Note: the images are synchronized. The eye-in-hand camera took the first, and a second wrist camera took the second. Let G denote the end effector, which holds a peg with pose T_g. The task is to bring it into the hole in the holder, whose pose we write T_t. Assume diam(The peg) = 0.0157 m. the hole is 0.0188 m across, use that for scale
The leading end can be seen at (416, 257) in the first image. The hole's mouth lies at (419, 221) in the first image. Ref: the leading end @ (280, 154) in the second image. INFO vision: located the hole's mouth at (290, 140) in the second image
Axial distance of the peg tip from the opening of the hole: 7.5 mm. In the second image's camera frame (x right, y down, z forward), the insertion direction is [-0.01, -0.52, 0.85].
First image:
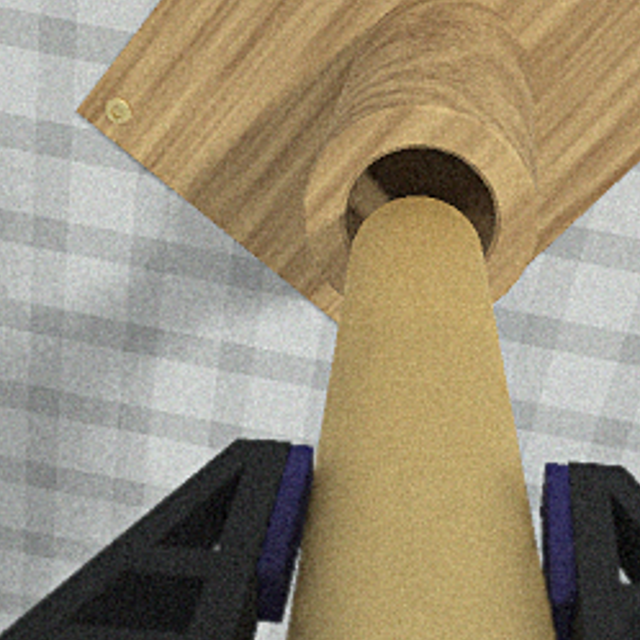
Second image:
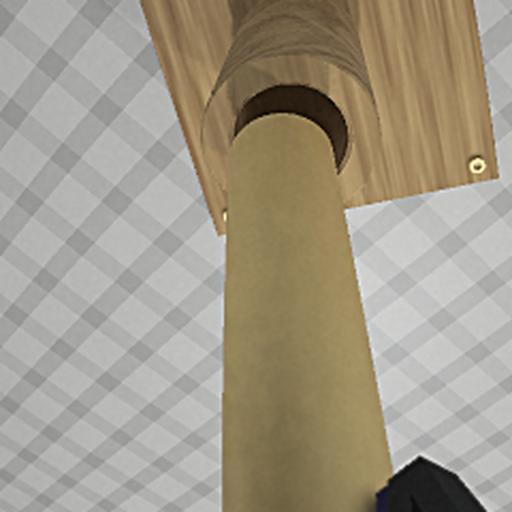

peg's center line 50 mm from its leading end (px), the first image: (418, 432)
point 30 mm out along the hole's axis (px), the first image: (401, 336)
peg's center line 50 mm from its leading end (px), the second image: (302, 420)
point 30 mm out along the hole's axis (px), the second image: (283, 231)
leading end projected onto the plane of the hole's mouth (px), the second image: (282, 136)
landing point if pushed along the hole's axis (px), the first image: (420, 232)
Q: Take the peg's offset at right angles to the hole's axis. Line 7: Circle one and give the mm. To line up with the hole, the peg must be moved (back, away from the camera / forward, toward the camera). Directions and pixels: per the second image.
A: Back, away from the camera, 1 mm
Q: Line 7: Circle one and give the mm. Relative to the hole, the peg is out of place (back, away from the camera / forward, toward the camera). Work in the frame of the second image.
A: Forward, toward the camera, 1 mm
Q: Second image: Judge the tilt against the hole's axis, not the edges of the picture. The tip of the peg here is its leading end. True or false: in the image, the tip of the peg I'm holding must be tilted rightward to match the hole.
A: True
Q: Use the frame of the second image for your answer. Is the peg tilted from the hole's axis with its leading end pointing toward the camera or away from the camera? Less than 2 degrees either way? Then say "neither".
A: toward
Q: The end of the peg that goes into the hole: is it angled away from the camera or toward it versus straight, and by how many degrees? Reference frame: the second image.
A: Toward the camera, 7°
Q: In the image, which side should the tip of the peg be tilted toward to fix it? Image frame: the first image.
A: Right
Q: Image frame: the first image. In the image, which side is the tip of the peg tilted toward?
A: Left
